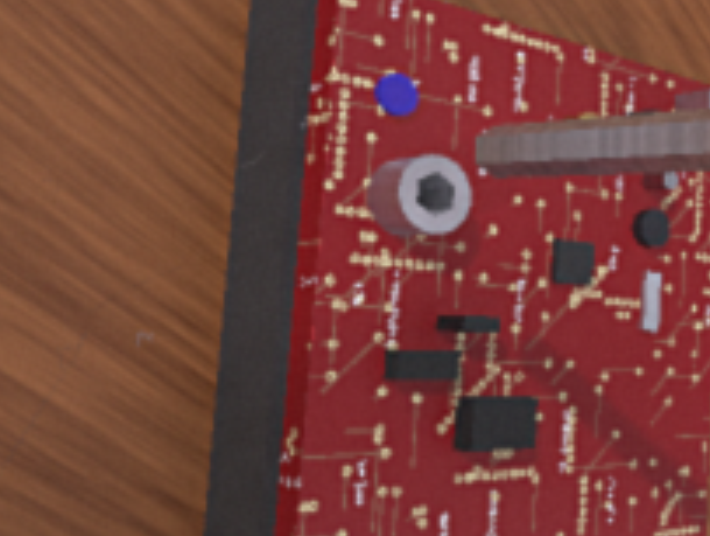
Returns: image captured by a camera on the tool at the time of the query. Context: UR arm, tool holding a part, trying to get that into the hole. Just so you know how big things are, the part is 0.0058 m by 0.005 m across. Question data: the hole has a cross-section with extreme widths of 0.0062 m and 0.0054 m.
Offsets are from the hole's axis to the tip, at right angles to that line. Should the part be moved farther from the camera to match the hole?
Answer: Yes

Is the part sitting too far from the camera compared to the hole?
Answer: No

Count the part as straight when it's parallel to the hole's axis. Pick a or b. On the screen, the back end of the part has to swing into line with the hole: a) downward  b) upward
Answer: b

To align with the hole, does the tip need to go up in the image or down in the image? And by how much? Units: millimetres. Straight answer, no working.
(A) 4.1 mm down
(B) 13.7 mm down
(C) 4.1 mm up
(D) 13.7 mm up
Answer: A

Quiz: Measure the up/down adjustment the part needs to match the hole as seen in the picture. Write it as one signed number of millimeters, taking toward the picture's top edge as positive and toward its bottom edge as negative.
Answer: -4.1 mm

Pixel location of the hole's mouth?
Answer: [435, 194]

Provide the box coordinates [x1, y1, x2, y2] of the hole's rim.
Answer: [416, 172, 454, 215]

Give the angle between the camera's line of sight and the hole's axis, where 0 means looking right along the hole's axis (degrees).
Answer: 32

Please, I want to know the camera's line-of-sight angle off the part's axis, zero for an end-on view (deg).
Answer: 35

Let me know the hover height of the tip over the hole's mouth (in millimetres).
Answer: 28.3

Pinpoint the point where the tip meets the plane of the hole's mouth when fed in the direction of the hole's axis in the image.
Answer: [358, 172]

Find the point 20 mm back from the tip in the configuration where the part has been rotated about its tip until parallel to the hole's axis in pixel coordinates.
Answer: [613, 133]
